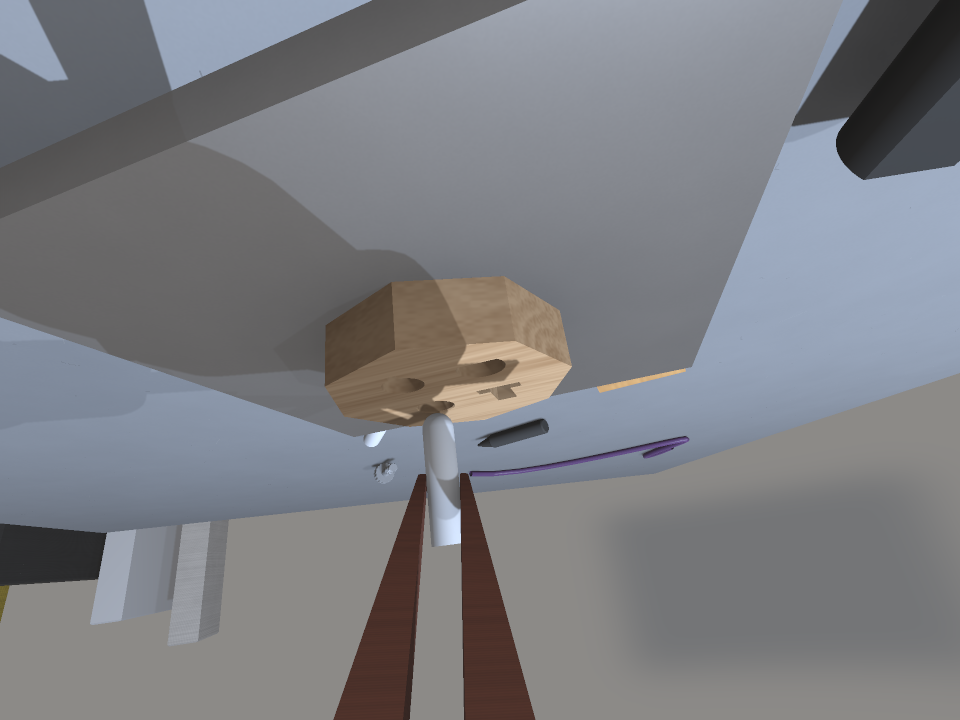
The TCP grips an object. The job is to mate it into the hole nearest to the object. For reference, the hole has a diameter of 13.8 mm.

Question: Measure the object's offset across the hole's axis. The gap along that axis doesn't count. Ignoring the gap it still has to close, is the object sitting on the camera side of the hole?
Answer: No
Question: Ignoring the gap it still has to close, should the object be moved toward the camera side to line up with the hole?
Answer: Yes
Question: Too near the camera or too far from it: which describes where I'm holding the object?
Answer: Too far from it.
